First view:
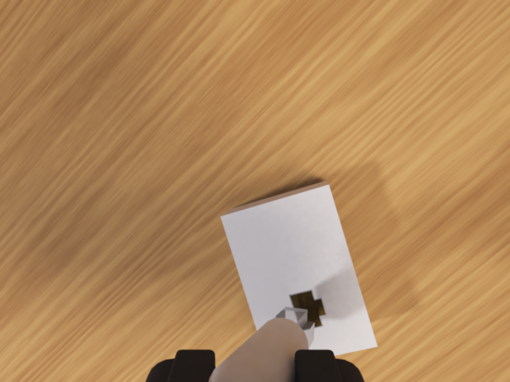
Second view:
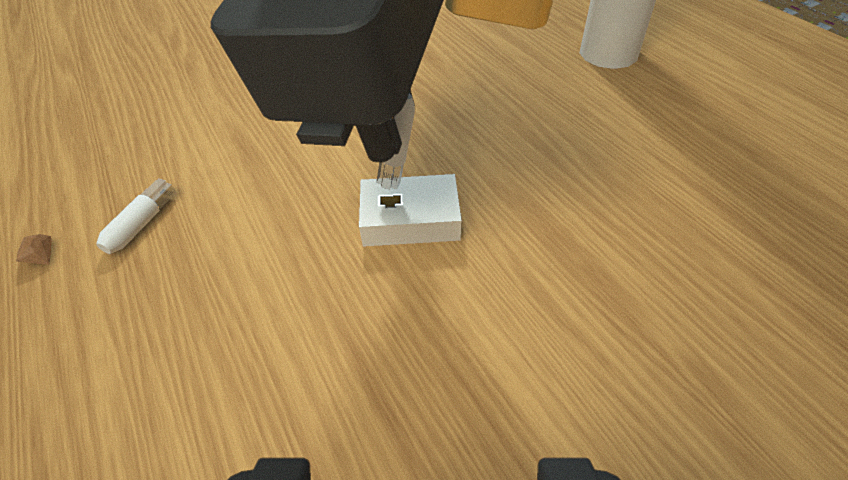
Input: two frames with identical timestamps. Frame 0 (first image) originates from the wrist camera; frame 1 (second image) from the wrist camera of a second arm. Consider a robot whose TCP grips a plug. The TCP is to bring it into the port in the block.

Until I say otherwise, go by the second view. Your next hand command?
Swing the plug's tail end 13 degrees left and 7 degrees closer to the camera, pivoting on its tip. Roll it 18 degrees counterclockwise, as seen from its tail end. Move the plug 3.2 mm closer to the camera. Then slide it straight in.
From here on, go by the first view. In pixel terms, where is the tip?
[295, 327]
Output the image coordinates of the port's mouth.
[306, 310]
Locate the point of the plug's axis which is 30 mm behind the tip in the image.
[265, 366]
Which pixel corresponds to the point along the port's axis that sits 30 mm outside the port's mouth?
[305, 364]
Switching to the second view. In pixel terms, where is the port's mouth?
[390, 200]
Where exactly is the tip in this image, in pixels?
[388, 183]
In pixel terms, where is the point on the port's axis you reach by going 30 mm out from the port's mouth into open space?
[385, 157]
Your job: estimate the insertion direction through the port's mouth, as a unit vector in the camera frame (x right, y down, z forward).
[0.03, 0.64, 0.77]
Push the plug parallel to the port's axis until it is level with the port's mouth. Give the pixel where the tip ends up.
[389, 195]
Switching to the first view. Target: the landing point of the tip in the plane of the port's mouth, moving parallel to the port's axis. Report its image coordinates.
[296, 313]
